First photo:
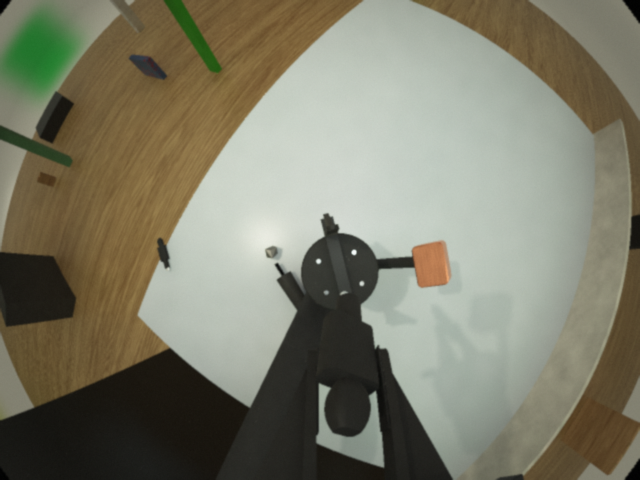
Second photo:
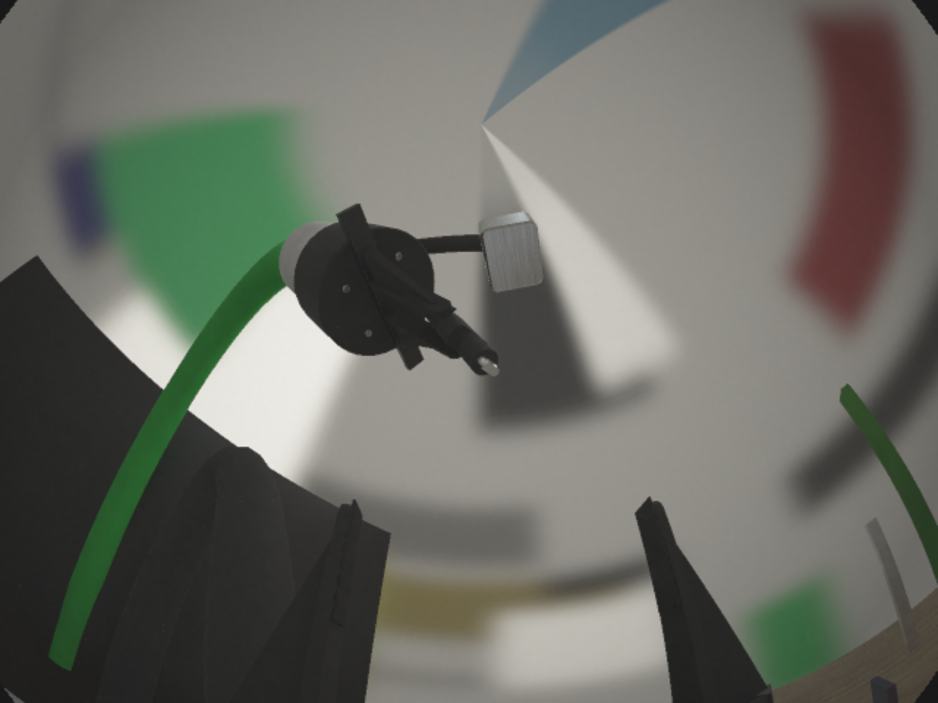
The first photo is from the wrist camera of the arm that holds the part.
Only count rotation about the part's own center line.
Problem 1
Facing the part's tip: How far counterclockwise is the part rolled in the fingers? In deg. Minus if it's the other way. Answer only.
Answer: 28

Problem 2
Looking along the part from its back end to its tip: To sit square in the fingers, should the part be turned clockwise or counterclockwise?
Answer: Counterclockwise

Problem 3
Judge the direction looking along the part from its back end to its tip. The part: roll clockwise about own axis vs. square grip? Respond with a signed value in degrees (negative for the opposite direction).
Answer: 28

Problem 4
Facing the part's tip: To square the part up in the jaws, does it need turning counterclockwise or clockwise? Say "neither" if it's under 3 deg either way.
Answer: Clockwise
